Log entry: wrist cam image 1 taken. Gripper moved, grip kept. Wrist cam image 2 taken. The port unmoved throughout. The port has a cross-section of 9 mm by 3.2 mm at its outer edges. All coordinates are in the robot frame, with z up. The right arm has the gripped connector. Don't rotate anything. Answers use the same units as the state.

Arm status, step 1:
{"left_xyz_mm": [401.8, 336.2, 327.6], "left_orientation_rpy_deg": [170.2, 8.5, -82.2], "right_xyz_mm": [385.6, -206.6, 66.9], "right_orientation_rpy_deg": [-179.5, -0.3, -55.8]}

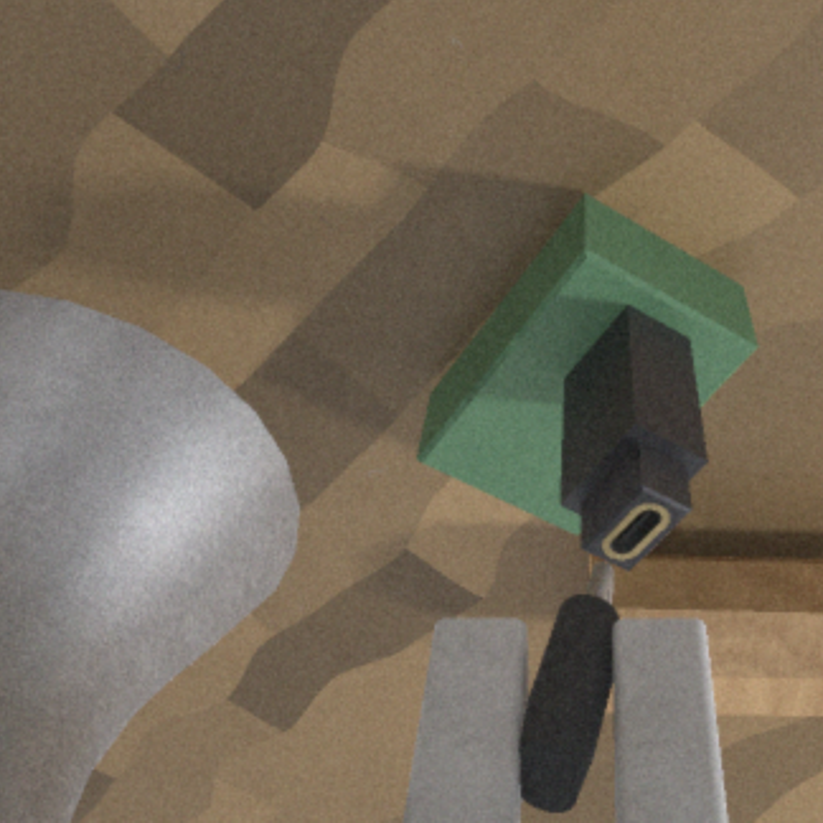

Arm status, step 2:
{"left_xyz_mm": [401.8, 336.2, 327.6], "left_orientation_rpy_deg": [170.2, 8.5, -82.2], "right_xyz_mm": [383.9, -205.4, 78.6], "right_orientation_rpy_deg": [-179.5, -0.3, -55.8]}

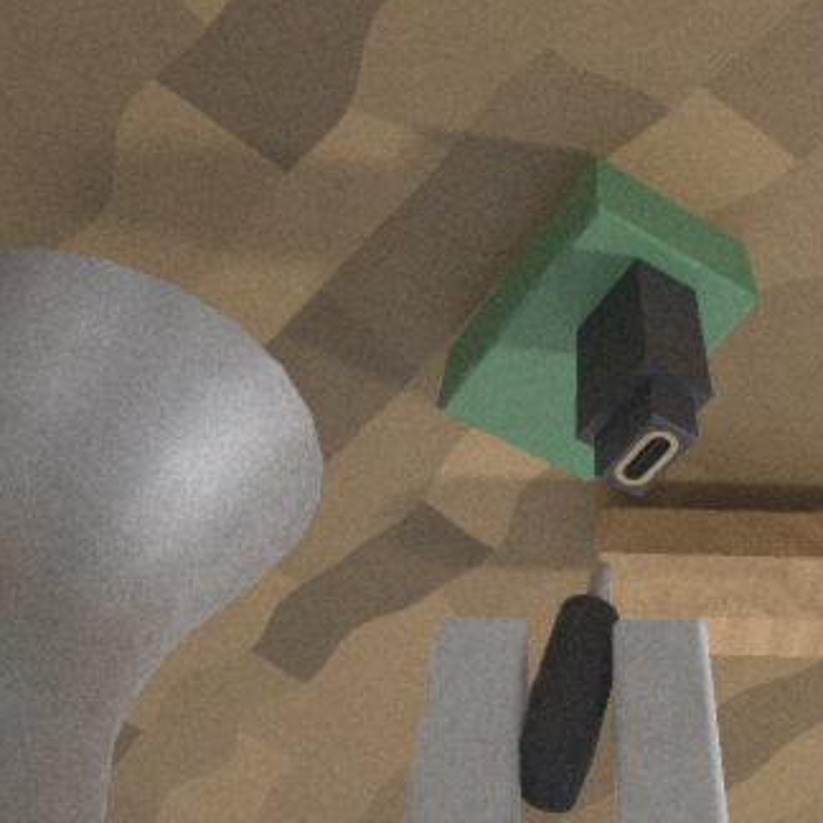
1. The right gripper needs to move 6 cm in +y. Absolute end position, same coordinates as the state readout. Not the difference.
[383.9, -145.4, 78.6]
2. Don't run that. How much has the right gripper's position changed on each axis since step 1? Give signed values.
[-1.7, 1.2, 11.7]
